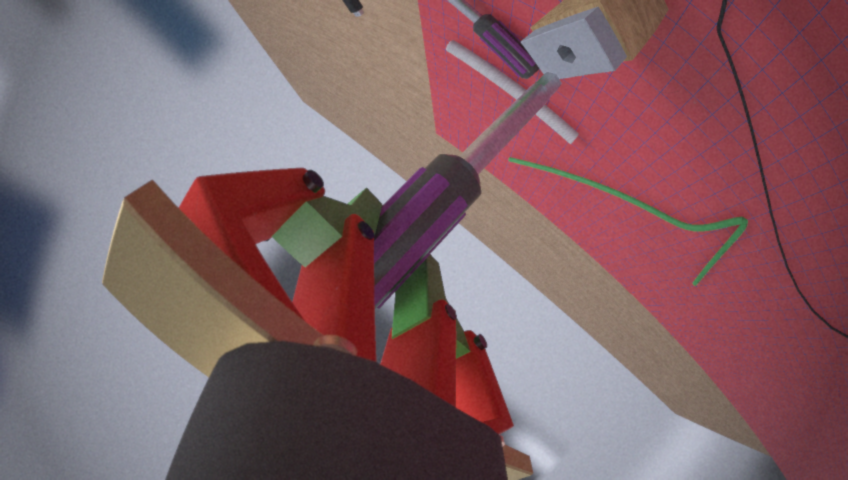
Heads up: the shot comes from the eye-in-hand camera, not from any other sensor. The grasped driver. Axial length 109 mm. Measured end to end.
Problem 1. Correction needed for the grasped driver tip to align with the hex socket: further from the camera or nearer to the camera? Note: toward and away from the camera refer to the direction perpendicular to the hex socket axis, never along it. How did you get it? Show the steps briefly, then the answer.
Tip at (553, 80), hex socket at (566, 54)
Gap along the axis ≈ 9.5 mm
Pushed straight in, it lands at (565, 67)
Its miss has a component of 10.4 px further from the camera
Scale that way ≈ 1.56 px/mm
Offset = 10.4 / 1.56 = 6.7 mm
Final answer: nearer
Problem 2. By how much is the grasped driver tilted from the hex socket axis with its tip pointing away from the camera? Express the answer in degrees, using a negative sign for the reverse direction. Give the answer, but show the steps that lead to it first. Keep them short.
If it were straight, the grasped driver would be seen about 53° from end-on
It's seen about 45° from end-on
Its tail end leans 53 - 45 = 8° nearer to the camera, so its tip points further from the camera
Final answer: 8
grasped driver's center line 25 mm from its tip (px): (518, 114)
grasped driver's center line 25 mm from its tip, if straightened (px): (515, 118)
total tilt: 8°
